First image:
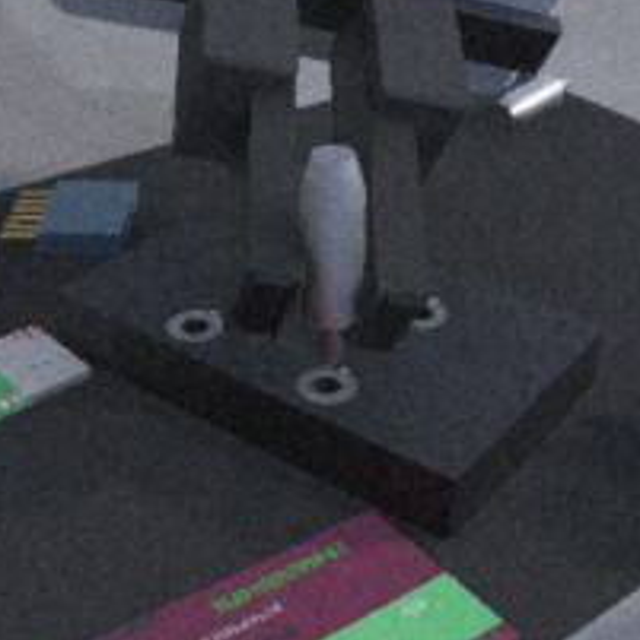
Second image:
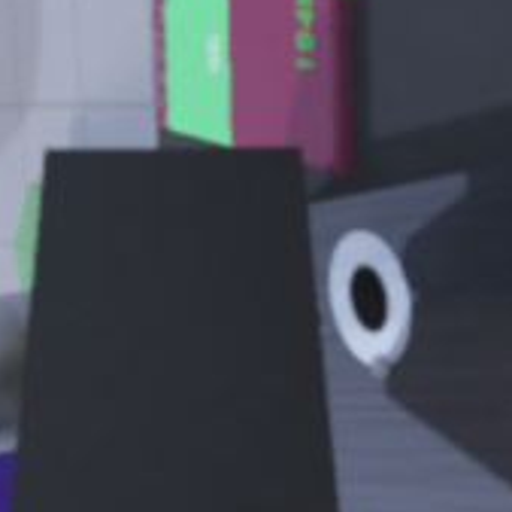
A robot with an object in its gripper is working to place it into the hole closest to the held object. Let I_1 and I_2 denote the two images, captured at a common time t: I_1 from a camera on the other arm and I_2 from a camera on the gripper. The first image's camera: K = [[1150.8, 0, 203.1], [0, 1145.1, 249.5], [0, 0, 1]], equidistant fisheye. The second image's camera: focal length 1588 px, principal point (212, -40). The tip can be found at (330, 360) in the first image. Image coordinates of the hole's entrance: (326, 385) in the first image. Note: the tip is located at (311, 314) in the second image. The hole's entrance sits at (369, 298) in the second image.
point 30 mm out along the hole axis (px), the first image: (331, 252)
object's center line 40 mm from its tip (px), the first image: (332, 173)
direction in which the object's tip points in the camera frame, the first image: [0.04, 0.87, 0.49]
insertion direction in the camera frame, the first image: [0.02, 0.87, 0.49]
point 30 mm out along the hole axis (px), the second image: (64, 358)
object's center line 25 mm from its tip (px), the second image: (52, 362)
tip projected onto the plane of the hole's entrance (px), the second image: (367, 303)
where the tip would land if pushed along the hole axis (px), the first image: (329, 385)
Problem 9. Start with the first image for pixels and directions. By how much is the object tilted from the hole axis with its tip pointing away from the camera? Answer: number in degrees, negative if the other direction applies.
0
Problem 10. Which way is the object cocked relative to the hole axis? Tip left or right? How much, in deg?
right, 1°
